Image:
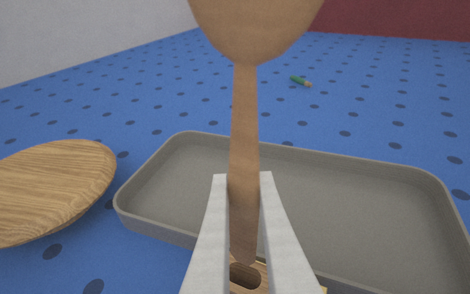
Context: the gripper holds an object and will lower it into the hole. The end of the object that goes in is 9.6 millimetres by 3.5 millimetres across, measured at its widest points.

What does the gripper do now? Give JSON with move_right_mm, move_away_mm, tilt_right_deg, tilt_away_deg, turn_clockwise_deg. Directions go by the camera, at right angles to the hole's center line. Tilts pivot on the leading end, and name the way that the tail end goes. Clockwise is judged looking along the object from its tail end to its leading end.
{"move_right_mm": 0.0, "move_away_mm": 0.1, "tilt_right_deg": -2, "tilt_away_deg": 0, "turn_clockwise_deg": -5}

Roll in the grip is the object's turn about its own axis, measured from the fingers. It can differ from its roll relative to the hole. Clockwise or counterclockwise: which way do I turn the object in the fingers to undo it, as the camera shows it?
counterclockwise
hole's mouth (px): (243, 275)
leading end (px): (242, 260)
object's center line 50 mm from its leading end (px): (244, 151)
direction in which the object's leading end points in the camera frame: [0.01, 0.80, 0.60]
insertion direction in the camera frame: [0.05, 0.80, 0.60]
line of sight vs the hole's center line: 25°
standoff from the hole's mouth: 10.9 mm
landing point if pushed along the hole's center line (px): (243, 275)
